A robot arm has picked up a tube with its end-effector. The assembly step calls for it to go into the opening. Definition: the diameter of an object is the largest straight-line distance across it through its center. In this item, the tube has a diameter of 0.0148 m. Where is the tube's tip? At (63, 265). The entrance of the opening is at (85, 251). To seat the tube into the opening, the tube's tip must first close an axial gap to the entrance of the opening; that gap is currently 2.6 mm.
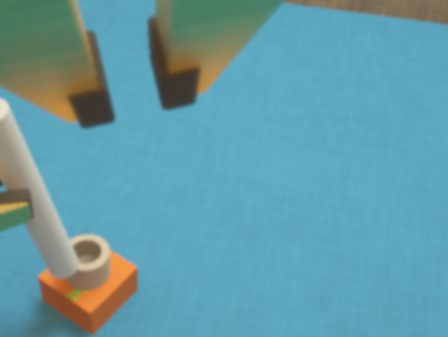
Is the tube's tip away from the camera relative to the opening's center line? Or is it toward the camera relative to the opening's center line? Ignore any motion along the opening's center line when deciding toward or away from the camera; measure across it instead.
toward

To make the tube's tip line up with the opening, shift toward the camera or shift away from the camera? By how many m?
away, 0.0091 m

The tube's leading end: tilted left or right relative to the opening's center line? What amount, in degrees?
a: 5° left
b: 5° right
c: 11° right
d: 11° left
c

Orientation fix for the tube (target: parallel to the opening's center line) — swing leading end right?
no

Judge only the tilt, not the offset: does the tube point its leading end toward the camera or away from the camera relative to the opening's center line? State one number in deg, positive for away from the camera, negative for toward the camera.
+2

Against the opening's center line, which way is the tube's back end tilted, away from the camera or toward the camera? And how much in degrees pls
toward, 2°

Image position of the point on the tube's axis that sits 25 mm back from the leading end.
(48, 234)

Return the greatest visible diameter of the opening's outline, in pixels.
32 px

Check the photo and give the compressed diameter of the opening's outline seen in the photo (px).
24 px

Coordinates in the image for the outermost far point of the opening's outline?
(84, 239)

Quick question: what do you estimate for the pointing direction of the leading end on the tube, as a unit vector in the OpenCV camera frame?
[0.14, 0.67, 0.72]

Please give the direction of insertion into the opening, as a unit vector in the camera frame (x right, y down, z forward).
[-0.03, 0.74, 0.68]

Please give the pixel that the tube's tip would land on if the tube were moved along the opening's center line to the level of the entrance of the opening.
(64, 269)
